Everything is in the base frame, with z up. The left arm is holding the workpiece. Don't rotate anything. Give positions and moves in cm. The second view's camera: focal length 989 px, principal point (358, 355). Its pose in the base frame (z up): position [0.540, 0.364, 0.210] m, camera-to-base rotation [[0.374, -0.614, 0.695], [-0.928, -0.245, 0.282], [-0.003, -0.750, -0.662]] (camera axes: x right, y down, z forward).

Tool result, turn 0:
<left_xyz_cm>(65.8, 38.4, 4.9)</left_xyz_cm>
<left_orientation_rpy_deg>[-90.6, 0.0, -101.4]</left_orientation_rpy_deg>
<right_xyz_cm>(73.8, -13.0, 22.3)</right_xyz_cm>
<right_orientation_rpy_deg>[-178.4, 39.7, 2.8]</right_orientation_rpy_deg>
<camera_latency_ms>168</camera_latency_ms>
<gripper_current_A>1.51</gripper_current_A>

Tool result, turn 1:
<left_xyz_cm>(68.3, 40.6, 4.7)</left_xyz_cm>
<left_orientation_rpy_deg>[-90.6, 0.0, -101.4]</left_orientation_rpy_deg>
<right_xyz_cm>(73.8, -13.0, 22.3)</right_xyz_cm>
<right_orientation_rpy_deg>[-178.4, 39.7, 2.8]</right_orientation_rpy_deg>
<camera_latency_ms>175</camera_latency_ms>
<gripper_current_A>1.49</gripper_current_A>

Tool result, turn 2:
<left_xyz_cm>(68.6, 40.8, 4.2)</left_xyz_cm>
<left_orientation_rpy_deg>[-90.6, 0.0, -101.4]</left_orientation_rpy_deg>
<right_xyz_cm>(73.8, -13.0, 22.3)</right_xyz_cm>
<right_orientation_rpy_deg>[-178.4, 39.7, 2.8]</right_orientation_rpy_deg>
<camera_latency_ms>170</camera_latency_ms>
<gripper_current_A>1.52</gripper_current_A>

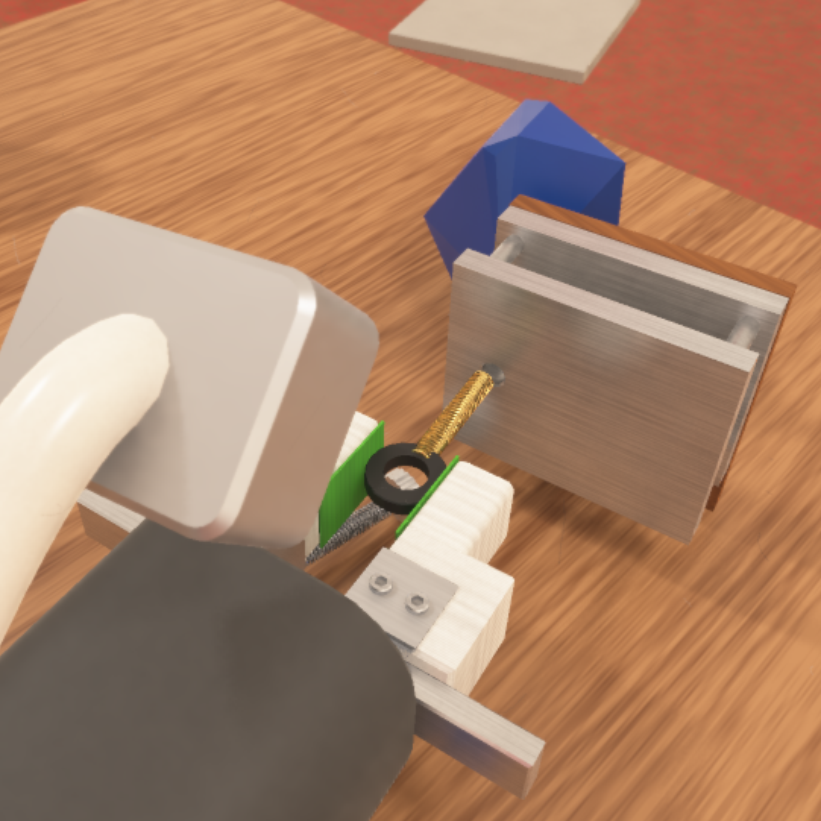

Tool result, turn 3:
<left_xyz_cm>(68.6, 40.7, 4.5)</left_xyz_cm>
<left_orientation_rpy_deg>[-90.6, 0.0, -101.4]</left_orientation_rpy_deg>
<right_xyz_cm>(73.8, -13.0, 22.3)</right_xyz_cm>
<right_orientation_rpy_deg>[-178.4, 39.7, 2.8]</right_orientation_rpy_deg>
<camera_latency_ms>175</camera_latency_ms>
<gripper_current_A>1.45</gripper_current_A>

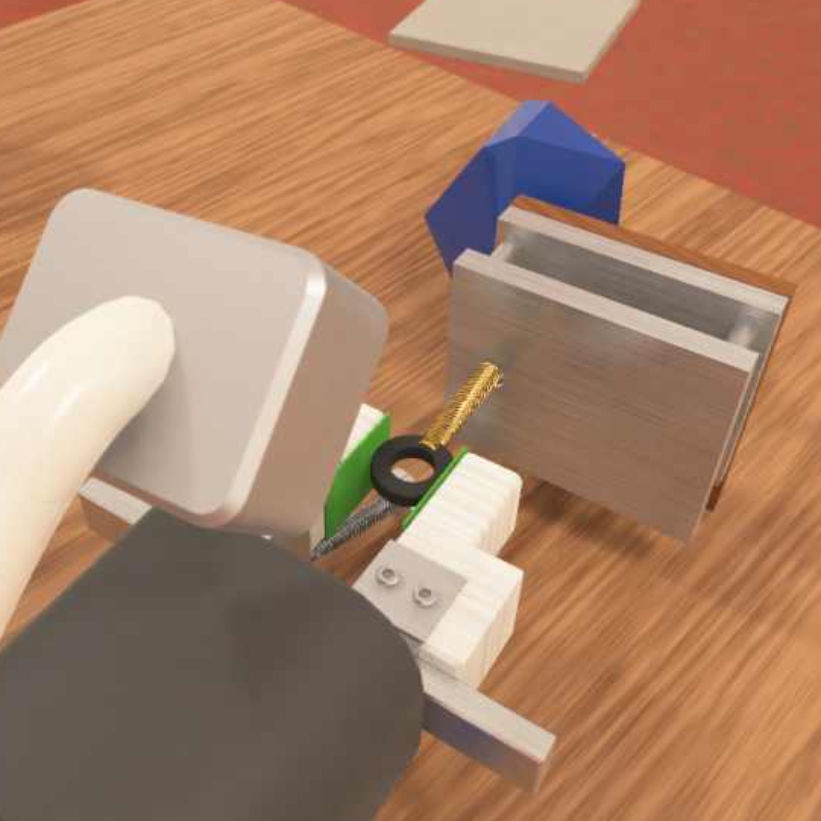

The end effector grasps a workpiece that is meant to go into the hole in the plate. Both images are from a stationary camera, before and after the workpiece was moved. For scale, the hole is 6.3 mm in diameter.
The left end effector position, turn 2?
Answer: (68.6, 40.8, 4.2)
